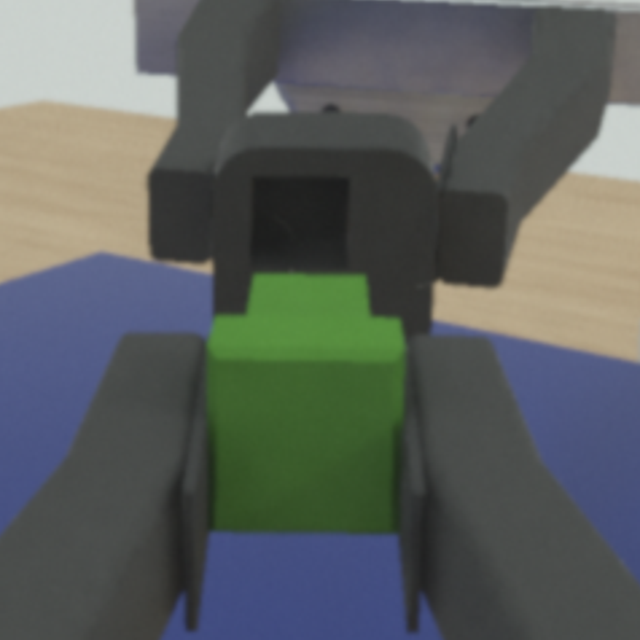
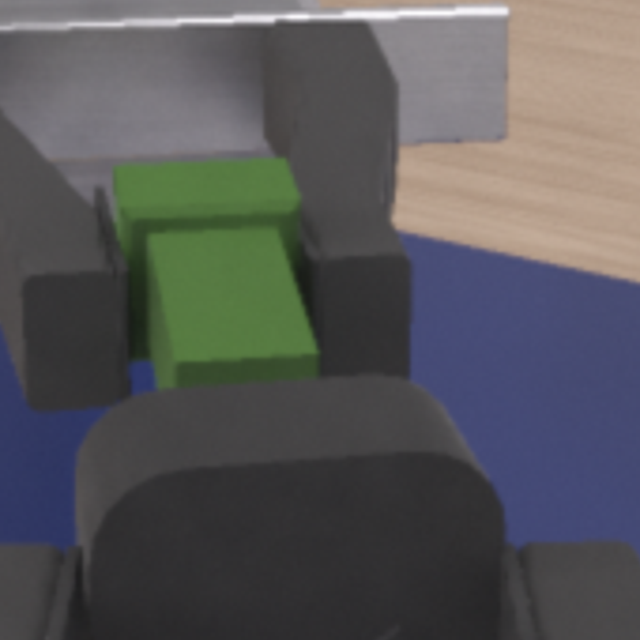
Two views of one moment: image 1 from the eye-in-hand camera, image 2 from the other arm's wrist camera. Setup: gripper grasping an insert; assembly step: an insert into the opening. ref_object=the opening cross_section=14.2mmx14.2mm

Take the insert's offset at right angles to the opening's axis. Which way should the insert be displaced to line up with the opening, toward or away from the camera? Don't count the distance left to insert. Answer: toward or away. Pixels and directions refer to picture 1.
toward
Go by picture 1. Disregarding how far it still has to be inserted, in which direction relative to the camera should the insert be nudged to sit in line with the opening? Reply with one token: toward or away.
toward
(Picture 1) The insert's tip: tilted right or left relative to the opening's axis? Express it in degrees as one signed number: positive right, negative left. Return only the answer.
+1
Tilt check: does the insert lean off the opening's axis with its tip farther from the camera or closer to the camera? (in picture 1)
farther
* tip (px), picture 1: (309, 328)
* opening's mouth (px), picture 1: (299, 222)
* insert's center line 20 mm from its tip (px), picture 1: (307, 380)
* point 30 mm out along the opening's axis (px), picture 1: (296, 315)
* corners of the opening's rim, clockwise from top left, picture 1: (249, 175), (350, 176), (348, 269), (249, 267)
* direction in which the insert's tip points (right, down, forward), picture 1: [-0.01, -0.16, 0.99]
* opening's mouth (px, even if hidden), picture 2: (311, 504)
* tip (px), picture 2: (246, 419)
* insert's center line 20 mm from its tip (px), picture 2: (220, 317)
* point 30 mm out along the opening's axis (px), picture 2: (256, 373)
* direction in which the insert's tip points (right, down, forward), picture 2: [0.18, 0.45, -0.87]
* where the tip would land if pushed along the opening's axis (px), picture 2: (292, 541)
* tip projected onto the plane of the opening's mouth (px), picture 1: (310, 244)
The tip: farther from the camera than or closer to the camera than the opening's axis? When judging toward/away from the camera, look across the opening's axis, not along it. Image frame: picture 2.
farther
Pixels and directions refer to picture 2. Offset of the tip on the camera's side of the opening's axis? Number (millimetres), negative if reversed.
-3
